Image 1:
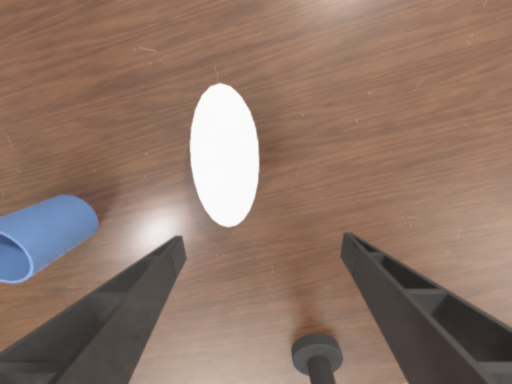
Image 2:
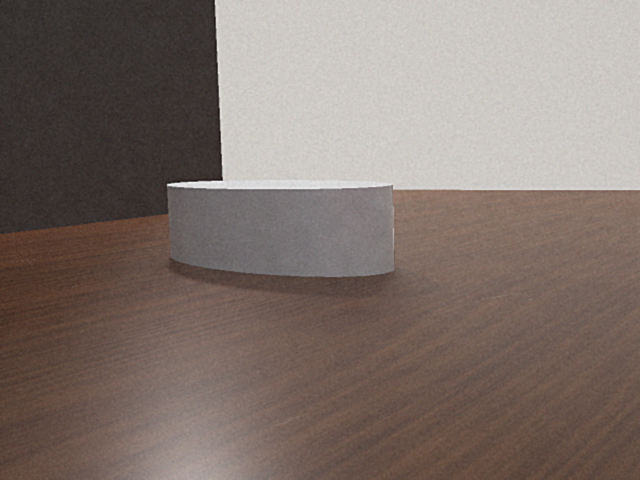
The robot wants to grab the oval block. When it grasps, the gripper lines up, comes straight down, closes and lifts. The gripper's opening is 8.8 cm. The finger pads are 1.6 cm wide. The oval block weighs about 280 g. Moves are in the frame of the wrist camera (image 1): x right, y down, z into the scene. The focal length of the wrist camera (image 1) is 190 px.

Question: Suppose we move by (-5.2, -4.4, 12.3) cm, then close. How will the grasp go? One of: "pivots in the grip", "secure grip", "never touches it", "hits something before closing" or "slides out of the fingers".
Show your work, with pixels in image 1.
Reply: Open fingertips: (179, 181) and (252, 179)
Their height above the table: 1.4 cm
Way in: a finger hits the oval block at (252, 192).
Answer: hits something before closing
